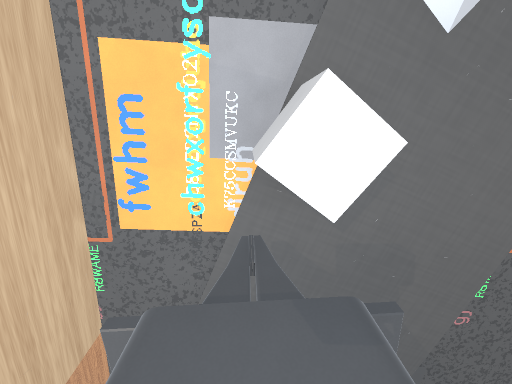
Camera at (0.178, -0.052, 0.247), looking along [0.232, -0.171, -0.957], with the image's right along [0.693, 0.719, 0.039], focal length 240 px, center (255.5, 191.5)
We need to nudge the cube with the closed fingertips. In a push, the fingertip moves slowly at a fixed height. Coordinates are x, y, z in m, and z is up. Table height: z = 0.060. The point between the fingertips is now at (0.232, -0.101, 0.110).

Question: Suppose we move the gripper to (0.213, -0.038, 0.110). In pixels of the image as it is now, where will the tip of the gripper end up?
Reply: (307, 148)

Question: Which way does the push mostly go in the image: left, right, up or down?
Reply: up

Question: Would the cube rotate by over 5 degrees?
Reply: Yes.

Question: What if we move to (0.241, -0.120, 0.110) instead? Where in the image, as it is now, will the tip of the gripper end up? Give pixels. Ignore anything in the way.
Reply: (239, 267)

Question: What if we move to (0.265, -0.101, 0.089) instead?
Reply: (281, 255)

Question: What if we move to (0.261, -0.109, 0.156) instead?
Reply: (282, 335)
